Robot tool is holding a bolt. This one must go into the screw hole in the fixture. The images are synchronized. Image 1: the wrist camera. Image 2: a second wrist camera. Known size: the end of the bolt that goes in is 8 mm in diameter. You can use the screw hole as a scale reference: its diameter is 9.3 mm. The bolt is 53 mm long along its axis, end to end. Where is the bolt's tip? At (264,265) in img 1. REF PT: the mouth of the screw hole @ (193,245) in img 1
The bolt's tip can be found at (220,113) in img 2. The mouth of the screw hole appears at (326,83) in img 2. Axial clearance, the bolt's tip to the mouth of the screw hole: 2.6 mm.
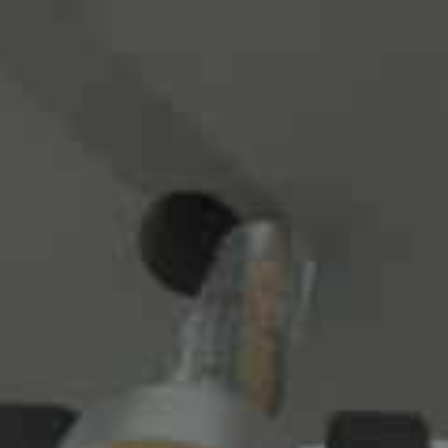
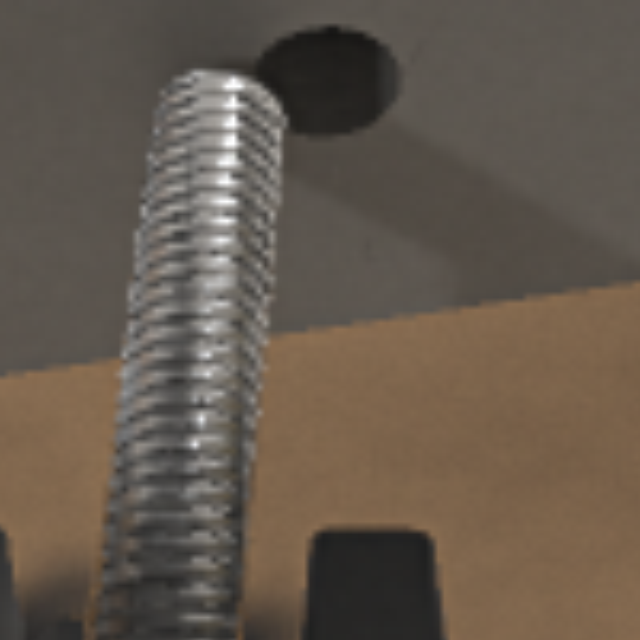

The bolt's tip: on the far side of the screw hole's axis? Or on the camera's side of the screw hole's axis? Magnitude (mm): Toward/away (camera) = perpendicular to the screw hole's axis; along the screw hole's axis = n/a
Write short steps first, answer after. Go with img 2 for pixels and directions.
Img 2: tip at (220,113), screw hole at (326,83)
Img 1: tip at (264,265), screw hole at (193,245)
Let g be the gap along the axis, d the offset away from img 2's camera, and s the offset to the right in img 2
s ≈ -6.5 mm
In img 2 it looks 1.3 mm out along the axis: 0.71 g + 0.71 d + 0.03 s = 1.3
In img 1 it looks -2.6 mm out along the axis: 0.38 g - 0.7 d + 0.61 s = -2.6
Solving: g = 2.6 mm, d = -0.5 mm
=> 0.5 mm to the camera's side
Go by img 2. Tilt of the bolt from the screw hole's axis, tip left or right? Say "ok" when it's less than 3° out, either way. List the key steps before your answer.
Tip at (220,113)
30 mm back along its center line: (176,534)
If it were straight, that would be at (240,534)
The difference has a component of 64.1 px left
At about 19.28 px/mm, that's 64.1 / 19.28 = 3.3 mm
Its tail end leans asin(3.3 / 30) = 6° that way, so its tip points right
=> right
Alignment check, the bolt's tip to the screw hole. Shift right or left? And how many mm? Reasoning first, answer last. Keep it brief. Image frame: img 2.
Tip at (220,113), screw hole at (326,83)
Gap along the axis ≈ 2.6 mm
Pushed straight in, it lands at (218,82)
Its miss has a component of 107.1 px left
Scale that way ≈ 16.37 px/mm
Offset = 107.1 / 16.37 = 6.5 mm
=> 6.5 mm right
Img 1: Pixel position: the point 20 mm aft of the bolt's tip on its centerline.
(235,352)
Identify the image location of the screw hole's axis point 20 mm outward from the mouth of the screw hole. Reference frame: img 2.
(348,342)
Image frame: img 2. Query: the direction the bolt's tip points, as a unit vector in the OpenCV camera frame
[0.02, -0.84, 0.54]
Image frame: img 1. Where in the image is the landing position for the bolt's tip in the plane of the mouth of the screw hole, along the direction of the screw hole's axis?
(270,256)
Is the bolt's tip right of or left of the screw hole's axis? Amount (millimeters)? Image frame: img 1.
6.5 mm right
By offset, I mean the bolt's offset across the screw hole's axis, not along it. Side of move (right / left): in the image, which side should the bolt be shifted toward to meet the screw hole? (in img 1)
Left
